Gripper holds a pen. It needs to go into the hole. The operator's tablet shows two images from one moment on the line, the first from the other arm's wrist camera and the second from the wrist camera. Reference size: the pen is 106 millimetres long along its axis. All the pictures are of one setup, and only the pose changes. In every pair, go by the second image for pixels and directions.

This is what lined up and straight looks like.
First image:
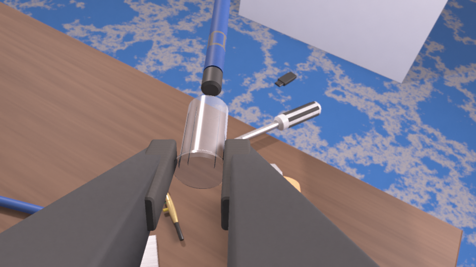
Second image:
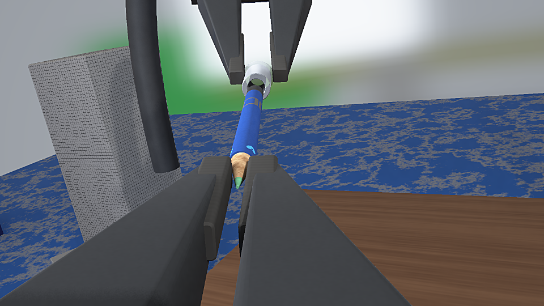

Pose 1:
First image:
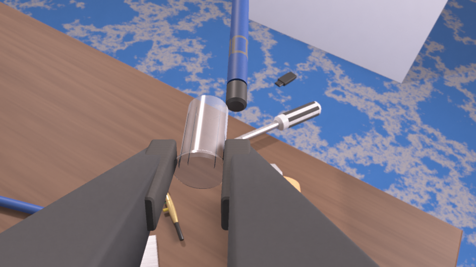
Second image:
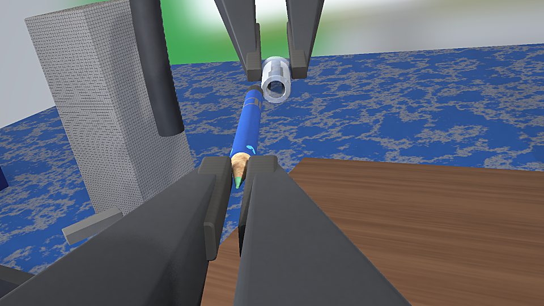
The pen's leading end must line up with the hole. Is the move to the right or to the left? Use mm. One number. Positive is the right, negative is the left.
9.6
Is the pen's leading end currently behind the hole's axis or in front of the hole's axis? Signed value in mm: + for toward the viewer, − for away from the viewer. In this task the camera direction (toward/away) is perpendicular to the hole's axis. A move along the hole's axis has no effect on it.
-1.4
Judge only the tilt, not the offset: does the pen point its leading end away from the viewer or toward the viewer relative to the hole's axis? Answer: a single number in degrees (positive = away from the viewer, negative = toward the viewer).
6
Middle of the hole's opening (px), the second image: (276, 89)
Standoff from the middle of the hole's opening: 2.3 mm

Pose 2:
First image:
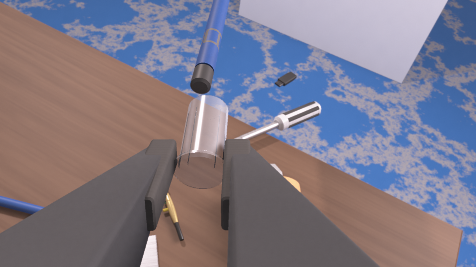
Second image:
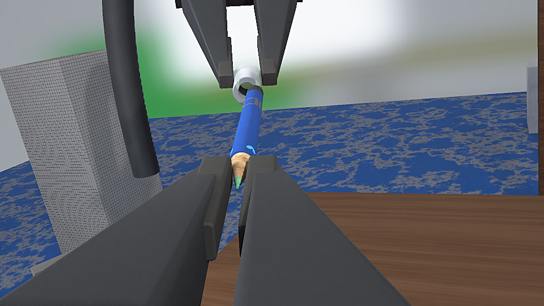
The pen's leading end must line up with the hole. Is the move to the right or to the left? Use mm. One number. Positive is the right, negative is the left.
-3.9
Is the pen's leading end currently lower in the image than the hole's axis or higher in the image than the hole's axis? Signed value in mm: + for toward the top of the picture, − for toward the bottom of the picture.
1.6
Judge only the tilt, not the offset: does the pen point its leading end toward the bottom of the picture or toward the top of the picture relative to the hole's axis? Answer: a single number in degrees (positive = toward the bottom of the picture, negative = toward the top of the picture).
0
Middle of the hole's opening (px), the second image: (247, 91)
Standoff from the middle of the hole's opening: 10.6 mm

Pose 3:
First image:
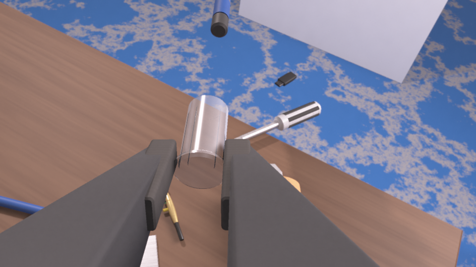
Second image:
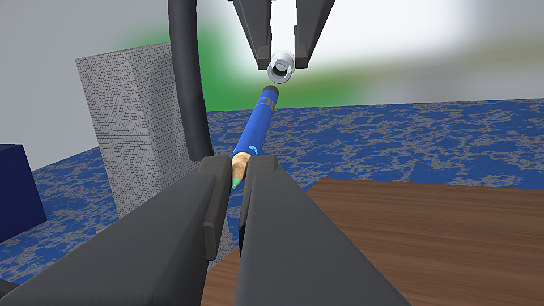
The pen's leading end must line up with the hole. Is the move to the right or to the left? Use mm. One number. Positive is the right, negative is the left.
0.2
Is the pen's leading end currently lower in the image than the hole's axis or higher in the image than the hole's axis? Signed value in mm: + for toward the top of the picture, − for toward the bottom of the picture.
0.0
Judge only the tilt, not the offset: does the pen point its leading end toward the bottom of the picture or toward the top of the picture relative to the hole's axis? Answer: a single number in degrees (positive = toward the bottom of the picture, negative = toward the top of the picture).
0
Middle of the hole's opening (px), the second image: (279, 71)
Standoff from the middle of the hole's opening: 53.0 mm

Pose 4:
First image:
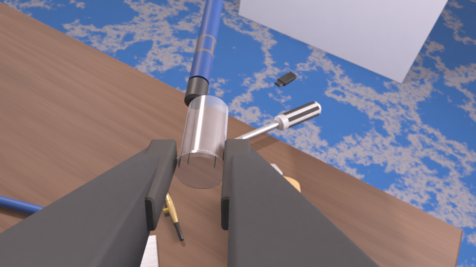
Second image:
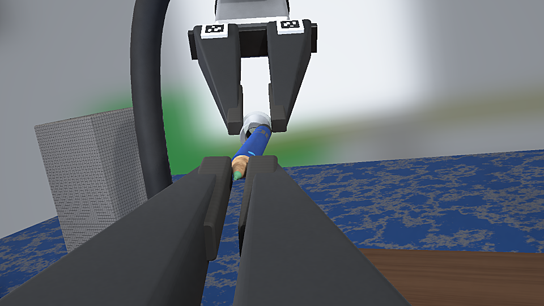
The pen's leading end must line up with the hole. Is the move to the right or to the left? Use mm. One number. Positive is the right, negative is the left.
-4.6
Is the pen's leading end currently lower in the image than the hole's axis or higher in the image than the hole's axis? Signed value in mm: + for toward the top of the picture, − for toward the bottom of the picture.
2.7
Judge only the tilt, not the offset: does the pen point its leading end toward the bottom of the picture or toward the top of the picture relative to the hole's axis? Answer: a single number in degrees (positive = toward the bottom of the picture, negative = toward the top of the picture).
4
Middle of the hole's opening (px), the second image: (254, 136)
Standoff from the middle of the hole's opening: 0.4 mm
